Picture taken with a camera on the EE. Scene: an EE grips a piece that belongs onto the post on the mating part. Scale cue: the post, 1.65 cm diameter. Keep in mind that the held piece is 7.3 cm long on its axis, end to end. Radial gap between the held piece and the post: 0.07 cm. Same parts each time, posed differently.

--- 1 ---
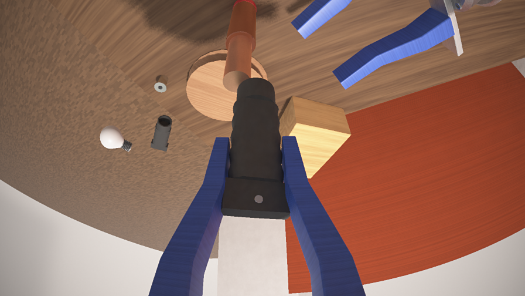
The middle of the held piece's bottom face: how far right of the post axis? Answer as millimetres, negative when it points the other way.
11.4

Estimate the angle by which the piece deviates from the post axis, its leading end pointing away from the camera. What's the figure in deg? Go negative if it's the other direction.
0.0

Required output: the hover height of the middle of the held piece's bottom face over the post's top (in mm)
3.9

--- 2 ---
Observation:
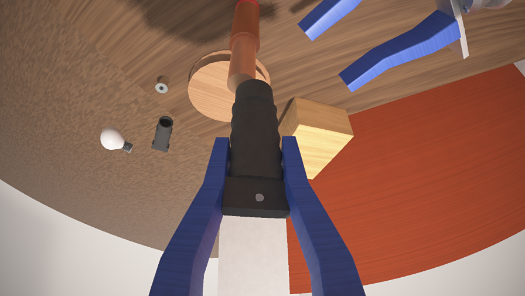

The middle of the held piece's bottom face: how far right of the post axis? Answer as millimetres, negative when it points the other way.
7.6

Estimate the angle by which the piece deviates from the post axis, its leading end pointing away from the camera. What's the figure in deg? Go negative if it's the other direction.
2.2

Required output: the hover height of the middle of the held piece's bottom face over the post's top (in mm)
0.6

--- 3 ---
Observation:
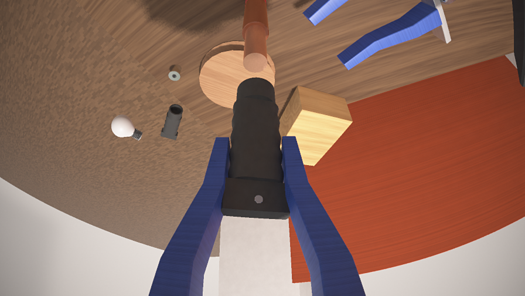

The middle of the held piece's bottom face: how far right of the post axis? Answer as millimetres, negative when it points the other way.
0.4

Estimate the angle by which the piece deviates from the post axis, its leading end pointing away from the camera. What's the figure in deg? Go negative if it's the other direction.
0.0

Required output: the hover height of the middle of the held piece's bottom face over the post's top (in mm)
29.7
